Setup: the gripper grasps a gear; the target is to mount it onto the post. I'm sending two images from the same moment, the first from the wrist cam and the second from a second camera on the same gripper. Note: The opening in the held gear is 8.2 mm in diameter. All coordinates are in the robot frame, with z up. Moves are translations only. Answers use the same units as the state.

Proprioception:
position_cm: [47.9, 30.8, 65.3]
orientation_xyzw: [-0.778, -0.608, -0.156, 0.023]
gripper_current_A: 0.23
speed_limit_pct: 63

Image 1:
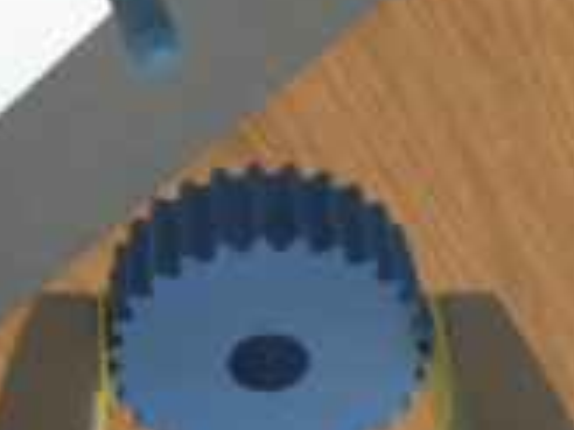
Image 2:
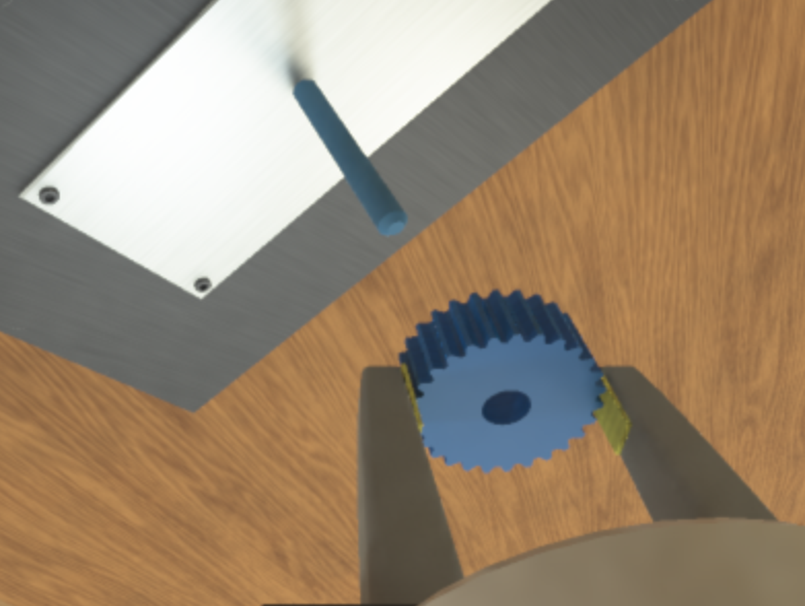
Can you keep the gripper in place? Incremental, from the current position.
[0.0, 0.0, 0.0]
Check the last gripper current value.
0.23 A
